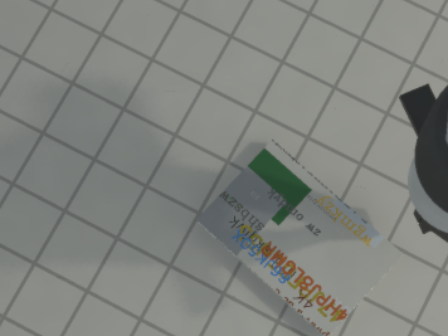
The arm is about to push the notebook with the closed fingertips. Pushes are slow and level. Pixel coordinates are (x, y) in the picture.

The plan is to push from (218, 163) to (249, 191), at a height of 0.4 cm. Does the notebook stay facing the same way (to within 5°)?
Yes
